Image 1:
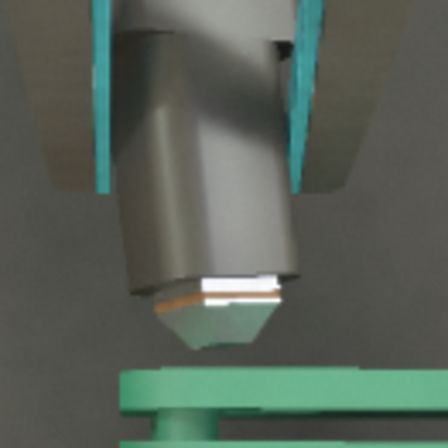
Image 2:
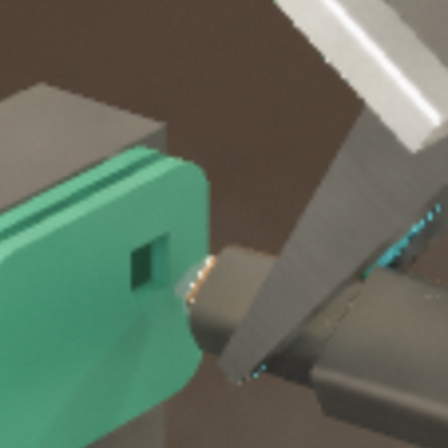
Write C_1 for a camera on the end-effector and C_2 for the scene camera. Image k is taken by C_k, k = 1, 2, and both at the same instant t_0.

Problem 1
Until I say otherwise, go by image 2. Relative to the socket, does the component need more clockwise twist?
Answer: Yes.

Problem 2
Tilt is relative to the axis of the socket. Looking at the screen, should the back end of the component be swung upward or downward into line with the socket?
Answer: downward

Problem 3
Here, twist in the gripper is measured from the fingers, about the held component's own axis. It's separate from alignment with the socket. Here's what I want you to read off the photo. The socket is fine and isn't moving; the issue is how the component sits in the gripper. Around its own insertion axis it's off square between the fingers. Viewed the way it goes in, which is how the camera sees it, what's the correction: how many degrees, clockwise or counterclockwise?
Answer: 29.6 degrees clockwise

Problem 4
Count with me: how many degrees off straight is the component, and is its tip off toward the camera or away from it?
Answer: 5.3 degrees, toward the camera.

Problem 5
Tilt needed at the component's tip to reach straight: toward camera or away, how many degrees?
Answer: Away, 5.3°

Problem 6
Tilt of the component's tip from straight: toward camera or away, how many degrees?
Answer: Toward, 5.3°

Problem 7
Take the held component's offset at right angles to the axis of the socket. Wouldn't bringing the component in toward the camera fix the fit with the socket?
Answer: Yes

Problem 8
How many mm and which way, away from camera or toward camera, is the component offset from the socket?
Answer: 5.4 mm away from the camera.

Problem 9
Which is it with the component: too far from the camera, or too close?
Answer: Too far from the camera, 5.4 mm.
